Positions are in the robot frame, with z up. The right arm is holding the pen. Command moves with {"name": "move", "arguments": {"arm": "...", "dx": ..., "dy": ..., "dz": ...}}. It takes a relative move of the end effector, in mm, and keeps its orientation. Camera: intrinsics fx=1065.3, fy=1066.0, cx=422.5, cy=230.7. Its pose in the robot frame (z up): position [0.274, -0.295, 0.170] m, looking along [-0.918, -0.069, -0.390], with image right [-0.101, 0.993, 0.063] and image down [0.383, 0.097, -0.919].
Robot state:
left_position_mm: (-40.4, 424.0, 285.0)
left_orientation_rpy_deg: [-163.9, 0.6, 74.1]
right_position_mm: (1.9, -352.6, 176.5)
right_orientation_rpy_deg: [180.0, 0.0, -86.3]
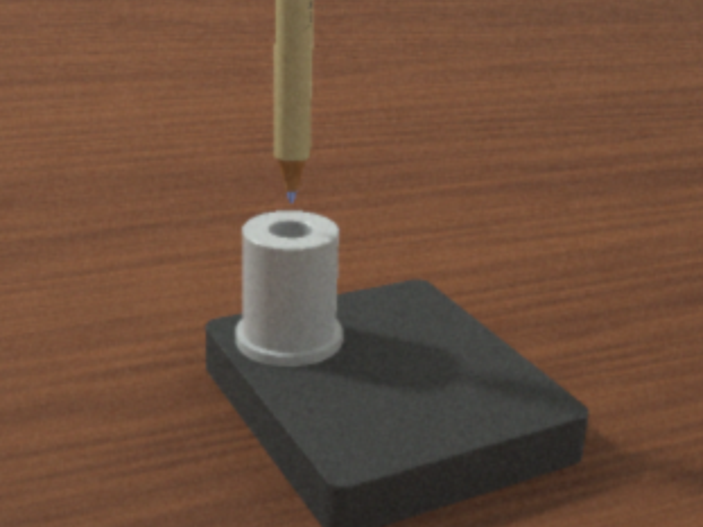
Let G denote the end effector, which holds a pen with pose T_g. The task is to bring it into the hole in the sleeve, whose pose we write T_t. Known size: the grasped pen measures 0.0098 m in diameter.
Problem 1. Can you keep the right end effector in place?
{"name": "move", "arguments": {"arm": "right", "dx": 0.0, "dy": 0.0, "dz": 0.0}}
